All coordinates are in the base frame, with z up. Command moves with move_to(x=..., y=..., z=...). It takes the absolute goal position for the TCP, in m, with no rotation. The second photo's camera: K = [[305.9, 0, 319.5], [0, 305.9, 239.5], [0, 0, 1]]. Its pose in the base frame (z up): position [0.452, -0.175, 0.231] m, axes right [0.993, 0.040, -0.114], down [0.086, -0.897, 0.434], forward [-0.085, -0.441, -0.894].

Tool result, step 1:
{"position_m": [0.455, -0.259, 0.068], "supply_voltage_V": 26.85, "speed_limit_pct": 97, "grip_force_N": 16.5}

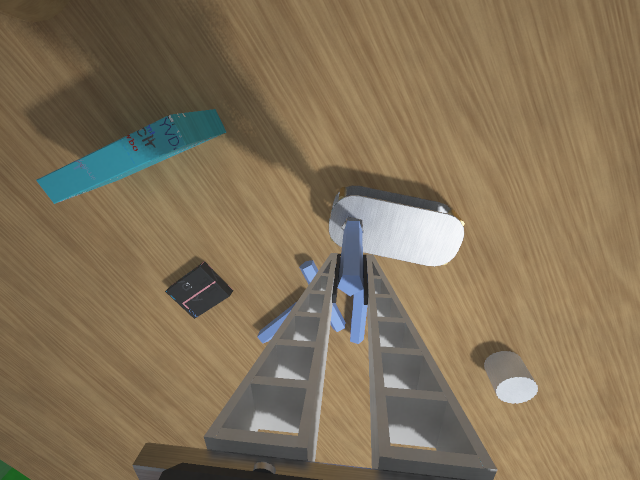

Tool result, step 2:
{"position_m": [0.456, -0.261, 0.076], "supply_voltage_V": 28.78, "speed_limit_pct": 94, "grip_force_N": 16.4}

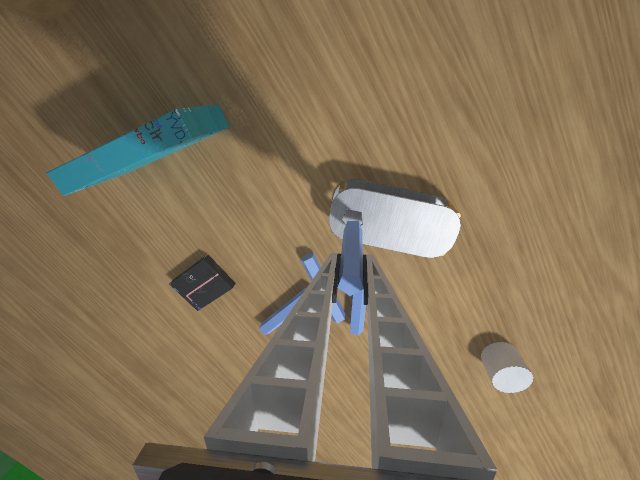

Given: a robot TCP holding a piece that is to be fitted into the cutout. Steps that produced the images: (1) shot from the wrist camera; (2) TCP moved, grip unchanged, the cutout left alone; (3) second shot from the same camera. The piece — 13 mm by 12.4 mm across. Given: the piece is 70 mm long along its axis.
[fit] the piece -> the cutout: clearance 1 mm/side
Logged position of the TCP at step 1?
[0.455, -0.259, 0.068]
